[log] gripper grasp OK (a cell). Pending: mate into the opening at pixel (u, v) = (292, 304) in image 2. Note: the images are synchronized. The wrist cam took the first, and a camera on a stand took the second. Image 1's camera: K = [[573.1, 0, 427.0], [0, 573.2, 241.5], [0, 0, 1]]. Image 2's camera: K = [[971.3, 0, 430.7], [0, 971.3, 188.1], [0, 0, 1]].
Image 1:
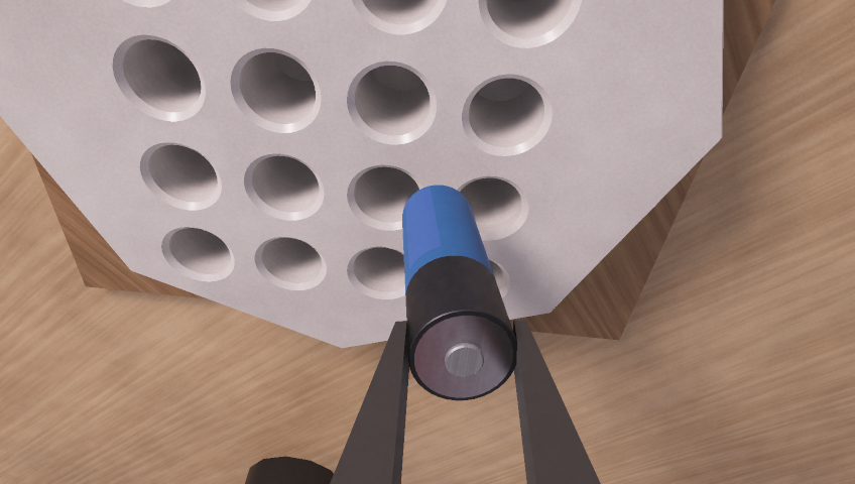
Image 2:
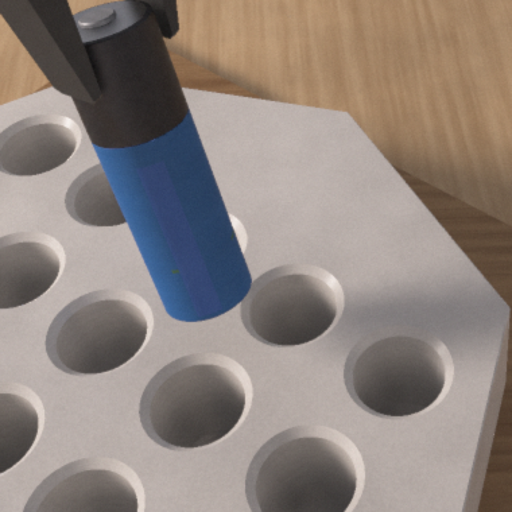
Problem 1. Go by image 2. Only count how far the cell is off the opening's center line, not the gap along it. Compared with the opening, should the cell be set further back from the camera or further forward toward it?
Further back

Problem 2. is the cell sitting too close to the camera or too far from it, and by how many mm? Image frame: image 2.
too close to the camera, 4 mm

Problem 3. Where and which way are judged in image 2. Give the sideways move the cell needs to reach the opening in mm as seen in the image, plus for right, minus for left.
+19 mm

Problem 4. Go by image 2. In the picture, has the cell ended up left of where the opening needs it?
Yes

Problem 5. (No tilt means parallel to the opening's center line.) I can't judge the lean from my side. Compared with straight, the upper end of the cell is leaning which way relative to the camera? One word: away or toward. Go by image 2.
away

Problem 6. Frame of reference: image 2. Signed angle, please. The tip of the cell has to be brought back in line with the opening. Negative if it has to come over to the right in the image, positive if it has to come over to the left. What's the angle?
5°
